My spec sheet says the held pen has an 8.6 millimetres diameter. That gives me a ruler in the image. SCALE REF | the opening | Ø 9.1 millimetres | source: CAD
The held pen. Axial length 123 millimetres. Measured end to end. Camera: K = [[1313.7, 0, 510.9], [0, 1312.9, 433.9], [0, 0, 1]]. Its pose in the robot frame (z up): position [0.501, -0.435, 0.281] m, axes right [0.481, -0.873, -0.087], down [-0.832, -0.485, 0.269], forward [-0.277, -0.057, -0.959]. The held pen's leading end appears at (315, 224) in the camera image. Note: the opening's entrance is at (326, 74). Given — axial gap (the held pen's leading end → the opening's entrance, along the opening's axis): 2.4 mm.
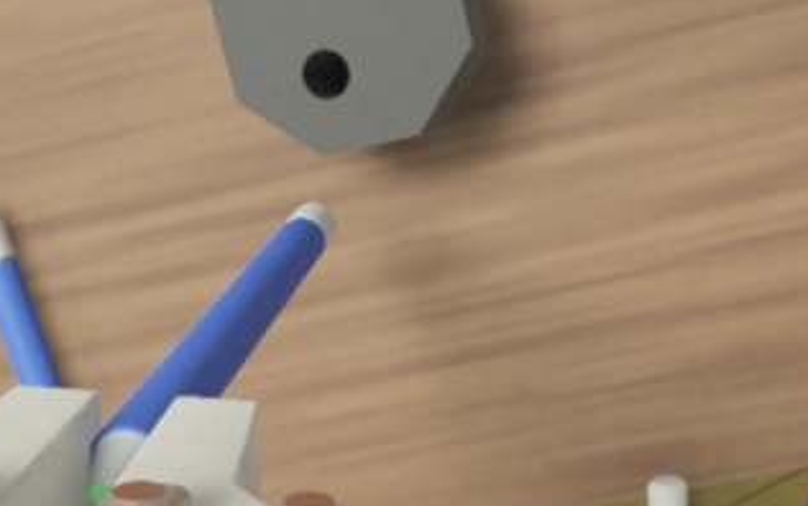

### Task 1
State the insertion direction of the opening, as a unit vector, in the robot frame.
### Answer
[0.00, 0.00, -1.00]
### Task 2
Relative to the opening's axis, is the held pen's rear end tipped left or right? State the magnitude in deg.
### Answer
2° right
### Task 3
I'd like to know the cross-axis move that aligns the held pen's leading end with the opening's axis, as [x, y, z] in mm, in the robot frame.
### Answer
[25.3, 10.9, 0.0]
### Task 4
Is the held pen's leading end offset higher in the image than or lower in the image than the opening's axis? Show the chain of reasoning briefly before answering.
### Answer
Leading end at (315, 224), opening at (326, 74)
Gap along the axis ≈ 2.4 mm
Pushed straight in, it lands at (318, 222)
Its miss has a component of 148.6 px down in the image
Scale that way ≈ 5.42 px/mm
Offset = 148.6 / 5.42 = 27.4 mm
Answer: Lower
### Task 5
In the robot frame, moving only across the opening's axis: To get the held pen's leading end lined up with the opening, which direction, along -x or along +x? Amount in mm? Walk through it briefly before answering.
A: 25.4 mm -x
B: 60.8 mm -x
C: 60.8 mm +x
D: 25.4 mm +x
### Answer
Move right ≈ 2.6 mm, along [0.48, -0.88, 0.00]
Move down in the image ≈ -27.4 mm, along [-0.88, -0.48, 0.00]
x: 2.6 × 0.48 + -27.4 × -0.88 = 25.4 mm
Answer: D
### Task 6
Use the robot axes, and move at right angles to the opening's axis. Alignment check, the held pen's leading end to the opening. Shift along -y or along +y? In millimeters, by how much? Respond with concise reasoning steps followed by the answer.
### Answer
Move right ≈ 2.6 mm, along [0.48, -0.88, 0.00]
Move down in the image ≈ -27.4 mm, along [-0.88, -0.48, 0.00]
y: 2.6 × -0.88 + -27.4 × -0.48 = 10.9 mm
Answer: 10.9 mm +y
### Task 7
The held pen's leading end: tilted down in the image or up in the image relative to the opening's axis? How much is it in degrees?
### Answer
7° up
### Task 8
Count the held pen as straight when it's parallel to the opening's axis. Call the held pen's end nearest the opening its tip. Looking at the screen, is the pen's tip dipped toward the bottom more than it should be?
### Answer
No
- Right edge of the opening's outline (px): (350, 74)
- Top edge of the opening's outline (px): (325, 49)
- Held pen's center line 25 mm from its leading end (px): (288, 258)
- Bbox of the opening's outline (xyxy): [301, 49, 350, 99]
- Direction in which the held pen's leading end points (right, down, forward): [0.05, -0.38, 0.92]
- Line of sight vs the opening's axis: 13°
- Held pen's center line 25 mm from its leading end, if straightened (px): (281, 241)
